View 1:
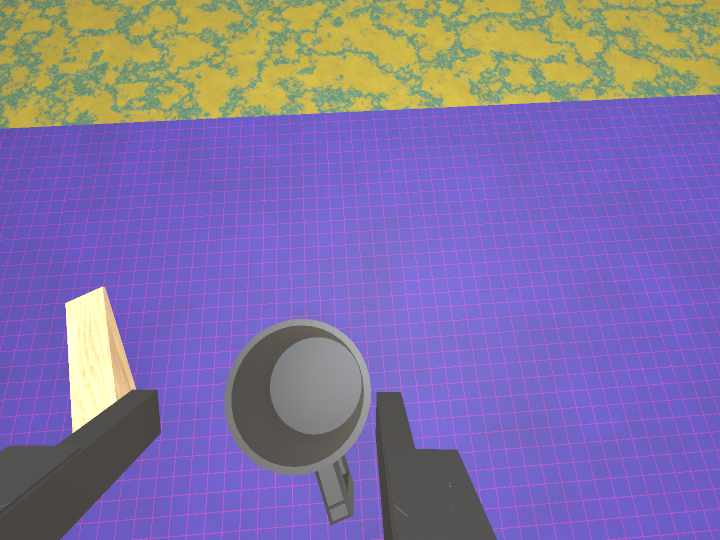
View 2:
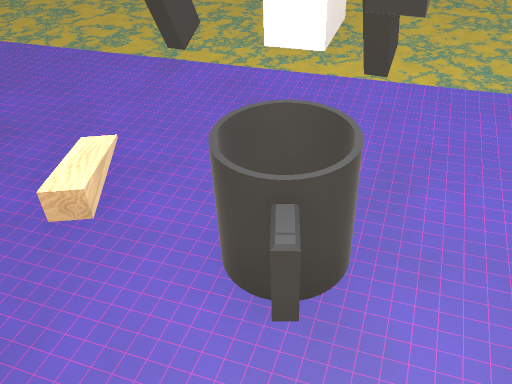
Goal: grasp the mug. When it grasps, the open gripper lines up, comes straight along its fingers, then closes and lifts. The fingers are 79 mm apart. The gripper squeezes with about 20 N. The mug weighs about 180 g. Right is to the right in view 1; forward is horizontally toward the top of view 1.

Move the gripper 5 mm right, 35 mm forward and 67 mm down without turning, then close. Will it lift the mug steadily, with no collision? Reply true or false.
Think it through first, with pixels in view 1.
Open fingertips: [244, 332] and [376, 334]
Their height above the table: 55 mm
Way in: clear.
The fingers overlap it by 29 mm from their tips.
Width at the pads: 67 mm
Once gripped, the pads press on it about 20° from head-on.
Weight: about 180 g
Center of mass: [313, 395]
The pads can hold that.
Answer: true
